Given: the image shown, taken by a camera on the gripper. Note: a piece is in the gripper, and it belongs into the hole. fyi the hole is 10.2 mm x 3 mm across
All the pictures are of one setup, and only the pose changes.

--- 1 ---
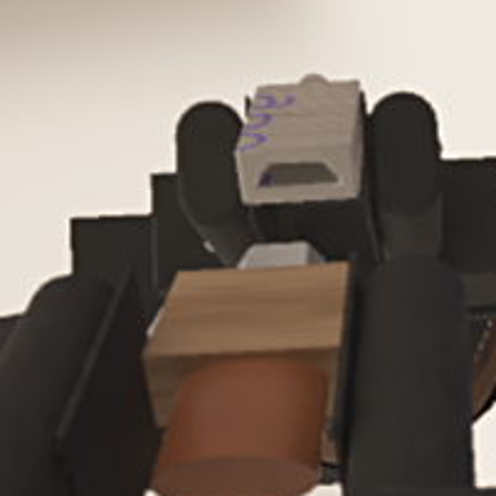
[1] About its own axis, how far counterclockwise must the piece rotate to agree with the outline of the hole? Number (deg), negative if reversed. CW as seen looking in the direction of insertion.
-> 0.0
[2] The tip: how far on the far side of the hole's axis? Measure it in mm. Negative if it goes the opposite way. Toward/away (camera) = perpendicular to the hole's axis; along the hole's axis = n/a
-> 0.0

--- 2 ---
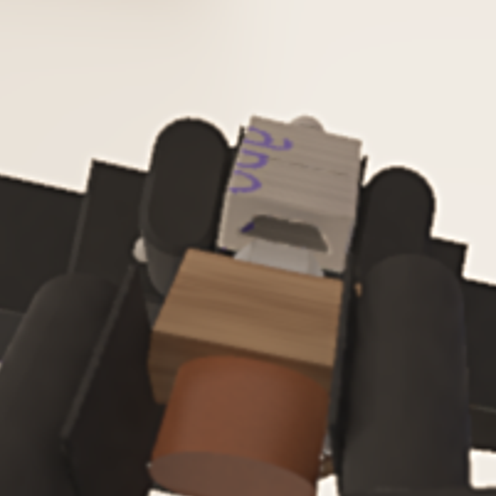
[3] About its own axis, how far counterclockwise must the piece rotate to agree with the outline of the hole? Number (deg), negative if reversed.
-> 0.0
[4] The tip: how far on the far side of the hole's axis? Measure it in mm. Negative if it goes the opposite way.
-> 0.2
